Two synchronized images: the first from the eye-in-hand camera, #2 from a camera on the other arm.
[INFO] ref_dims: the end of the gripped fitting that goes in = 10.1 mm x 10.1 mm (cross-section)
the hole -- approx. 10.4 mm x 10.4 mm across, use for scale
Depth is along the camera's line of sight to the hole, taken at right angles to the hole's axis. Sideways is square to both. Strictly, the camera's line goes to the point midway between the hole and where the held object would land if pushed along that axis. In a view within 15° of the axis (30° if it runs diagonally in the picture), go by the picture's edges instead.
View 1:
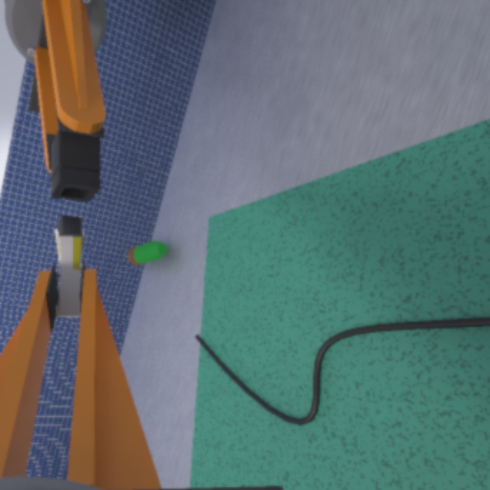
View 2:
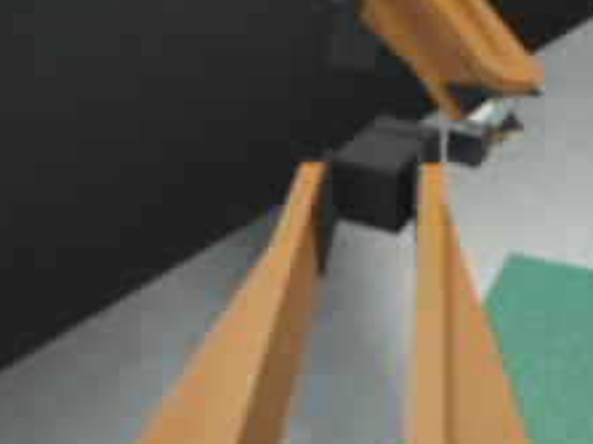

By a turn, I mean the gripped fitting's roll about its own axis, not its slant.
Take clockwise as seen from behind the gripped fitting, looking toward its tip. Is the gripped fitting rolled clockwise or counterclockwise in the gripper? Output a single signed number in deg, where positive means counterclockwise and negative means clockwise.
-15
